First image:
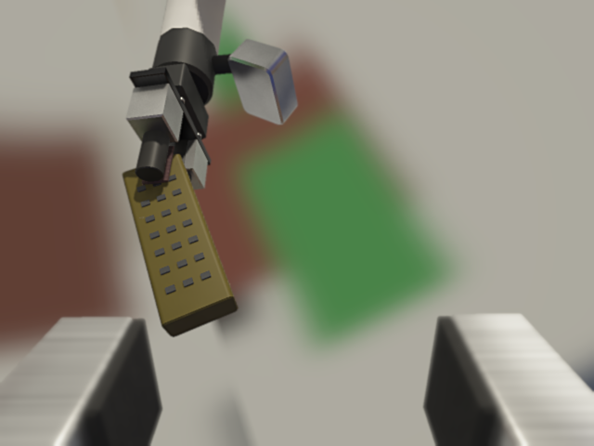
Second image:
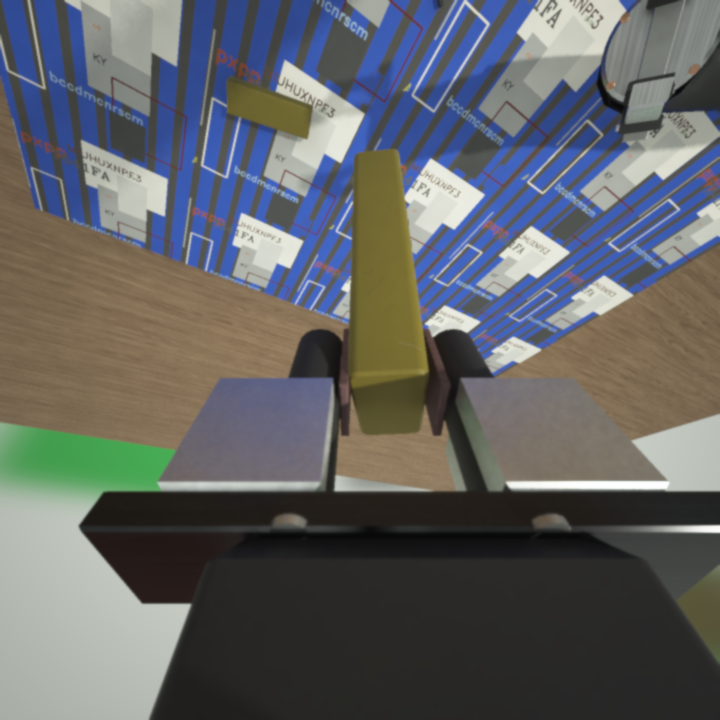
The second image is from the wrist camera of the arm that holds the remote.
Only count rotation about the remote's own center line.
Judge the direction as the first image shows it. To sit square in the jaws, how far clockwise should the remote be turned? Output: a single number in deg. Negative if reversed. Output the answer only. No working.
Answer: -6
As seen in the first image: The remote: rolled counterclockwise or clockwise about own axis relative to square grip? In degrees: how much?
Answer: 6 deg clockwise
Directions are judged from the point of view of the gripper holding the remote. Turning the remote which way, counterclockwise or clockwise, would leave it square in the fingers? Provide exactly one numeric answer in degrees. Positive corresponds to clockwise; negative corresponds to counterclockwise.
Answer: 6
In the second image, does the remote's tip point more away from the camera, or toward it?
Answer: away
